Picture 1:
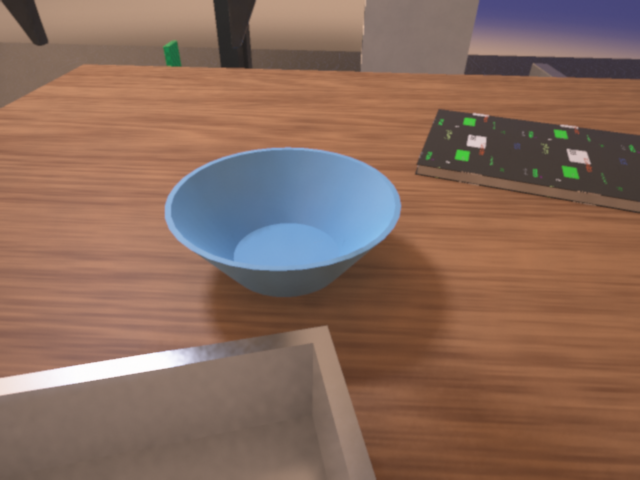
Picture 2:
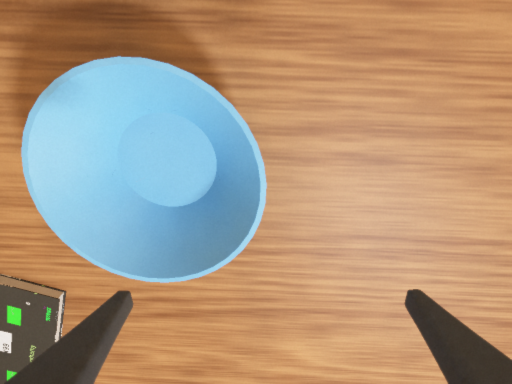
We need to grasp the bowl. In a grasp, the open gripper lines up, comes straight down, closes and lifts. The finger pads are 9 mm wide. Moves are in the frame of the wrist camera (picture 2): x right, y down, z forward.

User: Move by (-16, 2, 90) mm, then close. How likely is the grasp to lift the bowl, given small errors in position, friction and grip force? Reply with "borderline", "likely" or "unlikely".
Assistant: unlikely
